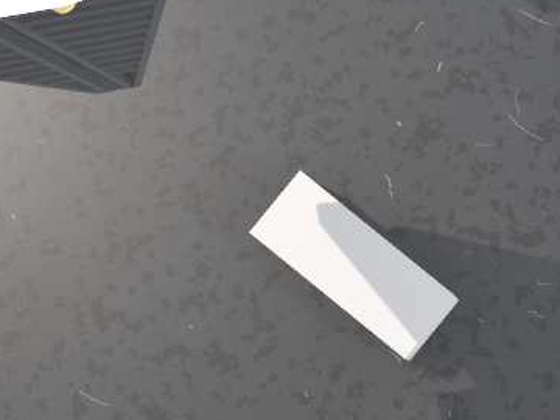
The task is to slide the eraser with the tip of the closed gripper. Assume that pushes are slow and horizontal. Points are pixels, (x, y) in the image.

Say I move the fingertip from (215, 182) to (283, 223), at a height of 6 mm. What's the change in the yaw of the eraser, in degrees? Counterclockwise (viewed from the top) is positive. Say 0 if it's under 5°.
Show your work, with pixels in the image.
In the image, it goes mostly right.
The center of mass is at (355, 267).
The push's line passes through the center of mass.
Pushing right, through the center of mass, slides it with almost no turn.
Answer: 0
